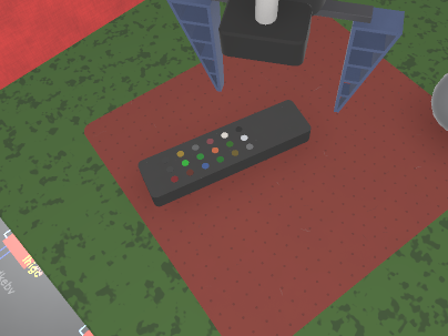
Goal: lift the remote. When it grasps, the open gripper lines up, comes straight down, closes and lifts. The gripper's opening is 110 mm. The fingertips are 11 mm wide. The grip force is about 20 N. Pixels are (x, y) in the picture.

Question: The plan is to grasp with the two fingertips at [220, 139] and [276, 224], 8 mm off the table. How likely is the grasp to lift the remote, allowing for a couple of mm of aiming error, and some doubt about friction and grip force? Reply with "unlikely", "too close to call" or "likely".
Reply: unlikely
